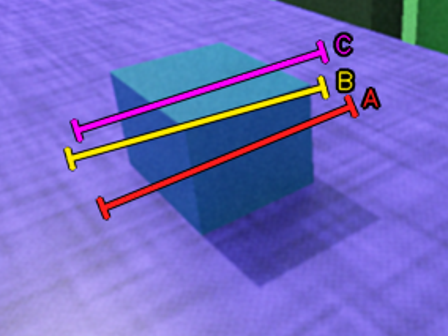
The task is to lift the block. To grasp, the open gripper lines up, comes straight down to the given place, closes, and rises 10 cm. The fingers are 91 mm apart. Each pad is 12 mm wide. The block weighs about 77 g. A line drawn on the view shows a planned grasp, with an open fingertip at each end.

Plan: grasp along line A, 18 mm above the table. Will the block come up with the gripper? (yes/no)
yes
